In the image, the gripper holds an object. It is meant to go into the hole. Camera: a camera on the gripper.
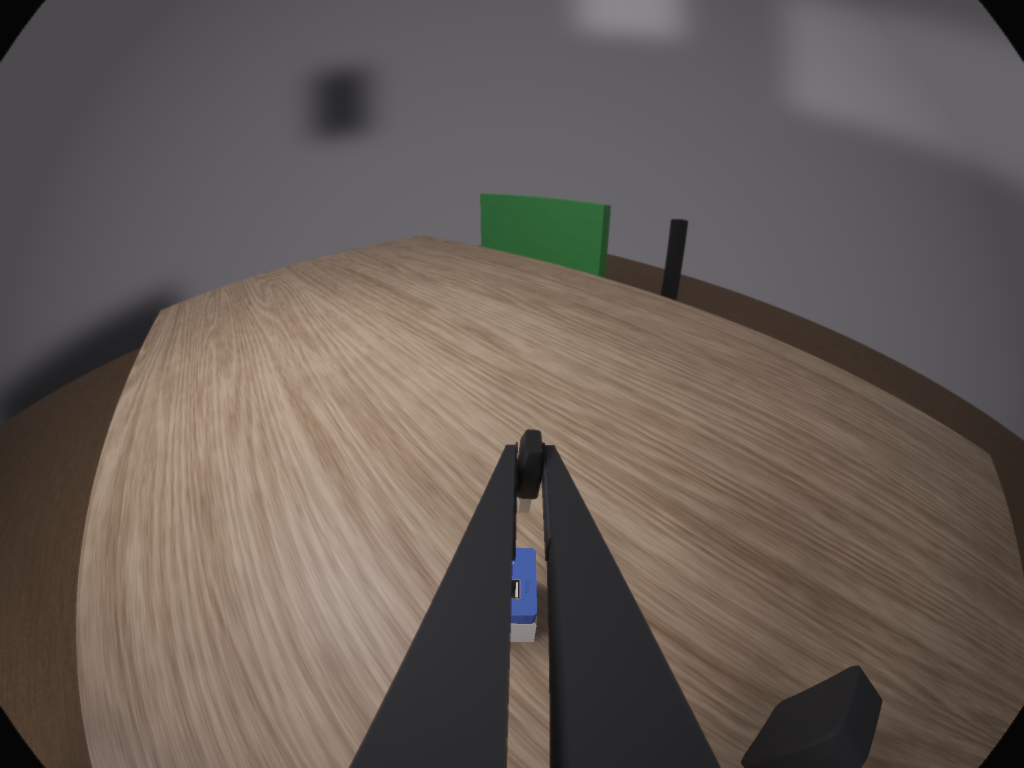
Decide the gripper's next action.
Tilt the object's back end 5° left, pivoting on its lower end. Move the object 2.4 mm left. Then push it straight in.

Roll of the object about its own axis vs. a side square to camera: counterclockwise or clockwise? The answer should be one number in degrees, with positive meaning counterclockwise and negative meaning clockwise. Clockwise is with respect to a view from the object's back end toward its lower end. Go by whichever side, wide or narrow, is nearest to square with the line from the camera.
+7

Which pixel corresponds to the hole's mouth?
(515, 589)

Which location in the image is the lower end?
(523, 501)

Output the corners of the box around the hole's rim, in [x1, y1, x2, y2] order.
[510, 579, 519, 598]

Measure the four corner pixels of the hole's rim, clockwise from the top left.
(511, 579), (519, 580), (519, 598), (510, 598)

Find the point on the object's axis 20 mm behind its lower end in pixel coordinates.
(529, 467)

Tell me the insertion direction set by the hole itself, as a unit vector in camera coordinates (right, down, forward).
[0.00, 0.85, 0.53]

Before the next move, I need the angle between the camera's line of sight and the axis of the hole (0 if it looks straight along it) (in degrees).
27°

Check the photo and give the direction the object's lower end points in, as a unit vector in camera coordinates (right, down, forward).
[-0.09, 0.84, 0.53]

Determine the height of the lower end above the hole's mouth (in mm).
80.2 mm

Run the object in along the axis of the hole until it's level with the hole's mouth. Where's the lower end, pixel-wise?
(519, 588)

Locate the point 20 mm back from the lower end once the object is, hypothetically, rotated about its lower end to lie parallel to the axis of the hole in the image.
(524, 467)
